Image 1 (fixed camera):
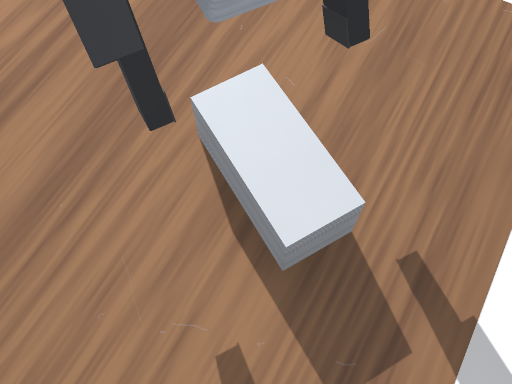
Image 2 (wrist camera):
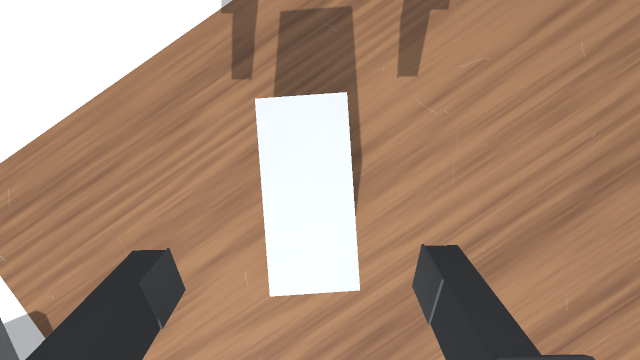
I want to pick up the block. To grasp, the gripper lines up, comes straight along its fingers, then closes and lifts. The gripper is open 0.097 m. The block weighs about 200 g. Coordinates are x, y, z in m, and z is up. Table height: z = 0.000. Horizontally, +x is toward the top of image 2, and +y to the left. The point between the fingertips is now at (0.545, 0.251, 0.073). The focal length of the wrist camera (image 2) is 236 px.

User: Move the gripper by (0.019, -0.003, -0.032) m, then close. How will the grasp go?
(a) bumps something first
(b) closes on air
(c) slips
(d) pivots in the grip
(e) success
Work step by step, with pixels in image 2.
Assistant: Open fingertips: (219, 211) and (398, 208)
Their height above the table: 0.041 m
Way in: clear.
The fingers overlap it by 0.008 m from their tips.
Width at the pads: 0.049 m
Once gripped, the pads press on it about 5° from head-on.
Weight: about 200 g
Center of mass: (309, 192)
The pads can hold that.
Answer: e
